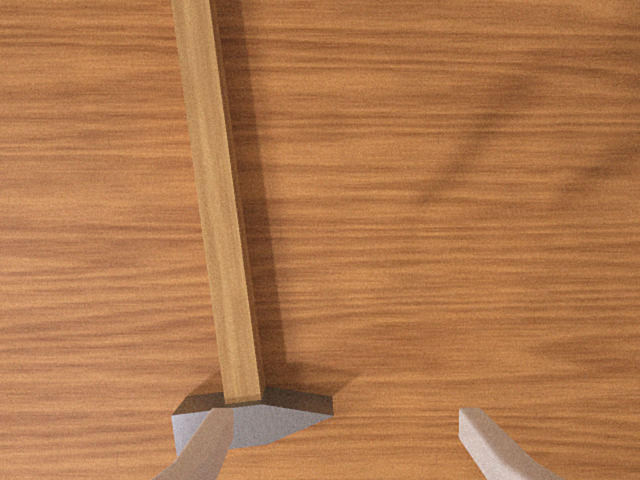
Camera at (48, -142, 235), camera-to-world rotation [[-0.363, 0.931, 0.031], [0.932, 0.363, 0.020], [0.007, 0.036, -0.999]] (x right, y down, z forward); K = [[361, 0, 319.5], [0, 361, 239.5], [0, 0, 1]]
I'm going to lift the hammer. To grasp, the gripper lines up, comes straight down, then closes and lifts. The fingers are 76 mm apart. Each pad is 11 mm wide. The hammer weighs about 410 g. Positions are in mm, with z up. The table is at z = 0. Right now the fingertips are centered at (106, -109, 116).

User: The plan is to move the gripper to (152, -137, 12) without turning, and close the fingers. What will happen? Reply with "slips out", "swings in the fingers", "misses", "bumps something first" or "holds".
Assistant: holds

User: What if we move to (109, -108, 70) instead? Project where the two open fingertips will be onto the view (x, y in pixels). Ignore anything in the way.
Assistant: (256, 377) and (420, 377)

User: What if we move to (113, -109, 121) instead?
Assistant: (221, 454) and (457, 453)

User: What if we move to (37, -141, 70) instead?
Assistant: (246, 204) and (413, 205)
